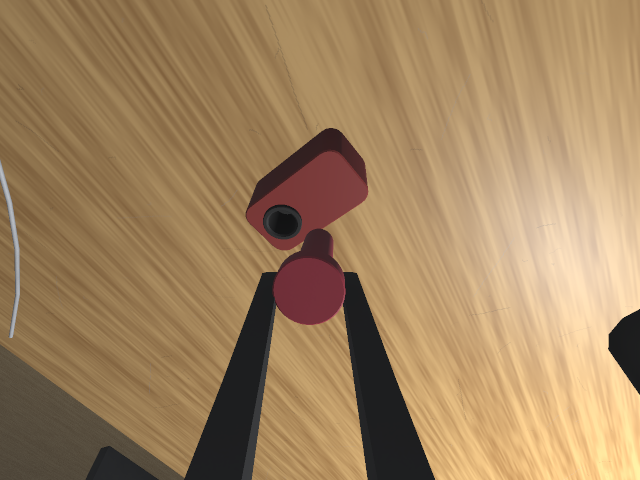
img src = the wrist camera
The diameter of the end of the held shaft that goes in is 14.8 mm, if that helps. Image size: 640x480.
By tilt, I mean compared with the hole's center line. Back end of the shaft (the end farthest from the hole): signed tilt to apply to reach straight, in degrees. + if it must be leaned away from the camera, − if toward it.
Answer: 21°

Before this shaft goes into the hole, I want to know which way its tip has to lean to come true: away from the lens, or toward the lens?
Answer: Toward the lens

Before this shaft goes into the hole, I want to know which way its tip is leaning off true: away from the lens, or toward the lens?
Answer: Away from the lens

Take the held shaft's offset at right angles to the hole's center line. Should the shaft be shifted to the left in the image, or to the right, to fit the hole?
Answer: It should be shifted to the left.

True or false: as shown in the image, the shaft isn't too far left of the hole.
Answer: True

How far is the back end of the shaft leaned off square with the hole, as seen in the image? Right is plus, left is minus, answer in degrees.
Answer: -4°
